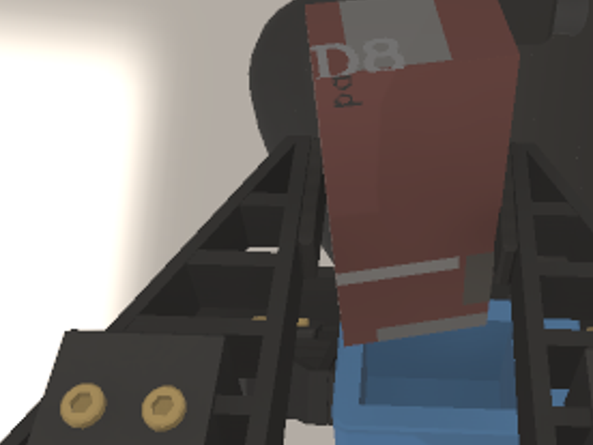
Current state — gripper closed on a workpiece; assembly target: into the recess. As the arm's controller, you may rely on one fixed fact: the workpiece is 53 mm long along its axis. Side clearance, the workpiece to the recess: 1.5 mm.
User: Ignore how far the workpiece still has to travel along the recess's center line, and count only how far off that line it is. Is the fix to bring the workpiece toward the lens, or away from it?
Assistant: Toward the lens, 3.3 mm.
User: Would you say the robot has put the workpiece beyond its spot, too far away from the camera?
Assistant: Yes
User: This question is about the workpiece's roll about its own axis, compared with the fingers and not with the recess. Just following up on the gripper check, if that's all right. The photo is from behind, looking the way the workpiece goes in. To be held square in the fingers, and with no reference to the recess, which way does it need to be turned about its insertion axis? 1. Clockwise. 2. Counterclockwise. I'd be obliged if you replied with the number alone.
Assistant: 1
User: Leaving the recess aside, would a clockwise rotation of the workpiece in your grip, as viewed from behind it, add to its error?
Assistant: No
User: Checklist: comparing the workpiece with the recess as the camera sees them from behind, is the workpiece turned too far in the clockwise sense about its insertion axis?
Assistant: No
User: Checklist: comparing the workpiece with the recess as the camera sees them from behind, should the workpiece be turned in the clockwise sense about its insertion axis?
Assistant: Yes
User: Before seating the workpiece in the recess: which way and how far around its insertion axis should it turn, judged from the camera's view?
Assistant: clockwise 11°
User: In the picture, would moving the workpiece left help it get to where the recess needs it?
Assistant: No
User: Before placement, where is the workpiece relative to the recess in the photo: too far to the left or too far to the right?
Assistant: It's too far to the left.
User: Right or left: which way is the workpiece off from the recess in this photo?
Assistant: It's off to the left.
